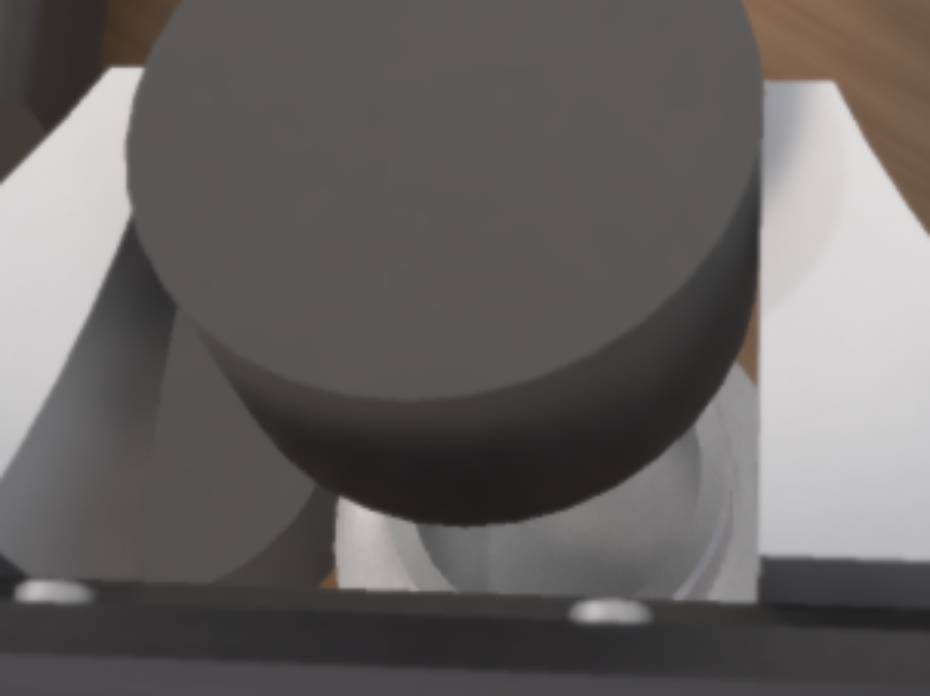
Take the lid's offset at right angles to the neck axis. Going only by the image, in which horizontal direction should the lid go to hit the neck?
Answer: Rightward
